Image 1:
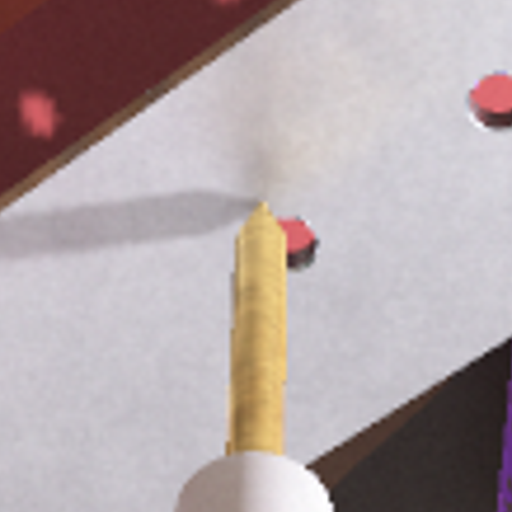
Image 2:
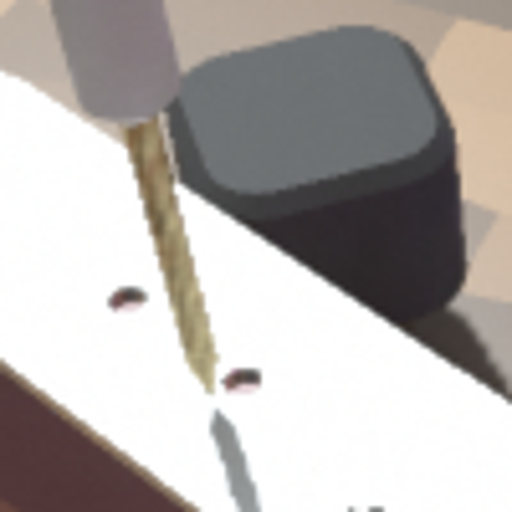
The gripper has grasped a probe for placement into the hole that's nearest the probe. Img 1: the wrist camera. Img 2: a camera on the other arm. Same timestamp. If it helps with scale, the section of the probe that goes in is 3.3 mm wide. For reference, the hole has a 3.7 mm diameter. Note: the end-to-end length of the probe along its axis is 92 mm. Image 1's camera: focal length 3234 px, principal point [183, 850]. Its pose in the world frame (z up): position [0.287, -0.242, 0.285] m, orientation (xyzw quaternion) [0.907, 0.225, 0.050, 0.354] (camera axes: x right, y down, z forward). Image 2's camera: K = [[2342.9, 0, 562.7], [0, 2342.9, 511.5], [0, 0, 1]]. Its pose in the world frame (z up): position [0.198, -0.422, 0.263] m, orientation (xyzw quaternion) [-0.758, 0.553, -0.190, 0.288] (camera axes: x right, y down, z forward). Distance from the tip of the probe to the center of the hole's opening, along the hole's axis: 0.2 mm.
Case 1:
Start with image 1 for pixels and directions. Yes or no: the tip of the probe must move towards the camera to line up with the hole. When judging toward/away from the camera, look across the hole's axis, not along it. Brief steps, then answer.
Image 1: leading end at [262, 205], hole at [287, 245]
Image 2: leading end at [211, 396], hole at [242, 381]
Let g be the gap along the axis, d the offset away from image 1's camera, and s the offset to the right in image 1
s ≈ -1.8 mm
In image 1 it looks -2.3 mm out along the axis: 0.52 g + 0.86 d + 0.01 s = -2.3
In image 2 it looks -0.9 mm out along the axis: 0.7 g - 0.1 d + 0.71 s = -0.9
Solving: g = 0.1 mm, d = -2.7 mm
Answer: no
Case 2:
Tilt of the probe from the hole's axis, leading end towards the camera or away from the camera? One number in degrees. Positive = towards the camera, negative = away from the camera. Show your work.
Leading end at [262, 205]
30 mm back along its center line: [254, 463]
If it were straight, that would be at [235, 481]
The difference has a component of 18.9 px towards the camera
At about 14.72 px/mm, that's 18.9 / 14.72 = 1.3 mm
Its tail end leans asin(1.3 / 30) = 2° that way, so its leading end points away from the camera
Answer: -2
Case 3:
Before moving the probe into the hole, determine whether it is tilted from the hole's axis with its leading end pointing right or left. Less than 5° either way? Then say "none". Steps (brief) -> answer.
Leading end at [262, 205]
30 mm back along its center line: [254, 463]
If it were straight, that would be at [235, 481]
The difference has a component of 17.5 px right
At about 17.88 px/mm, that's 17.5 / 17.88 = 1.0 mm
Its tail end leans asin(1.0 / 30) = 2° that way, so its leading end points left
Answer: none
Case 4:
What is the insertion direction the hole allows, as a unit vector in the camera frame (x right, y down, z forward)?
[0.07, -0.66, 0.74]
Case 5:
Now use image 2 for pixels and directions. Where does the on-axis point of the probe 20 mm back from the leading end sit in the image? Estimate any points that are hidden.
[168, 232]
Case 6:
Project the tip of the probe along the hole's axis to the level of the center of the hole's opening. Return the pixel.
[212, 397]
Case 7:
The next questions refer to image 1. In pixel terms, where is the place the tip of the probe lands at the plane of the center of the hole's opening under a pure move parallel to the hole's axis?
[262, 204]
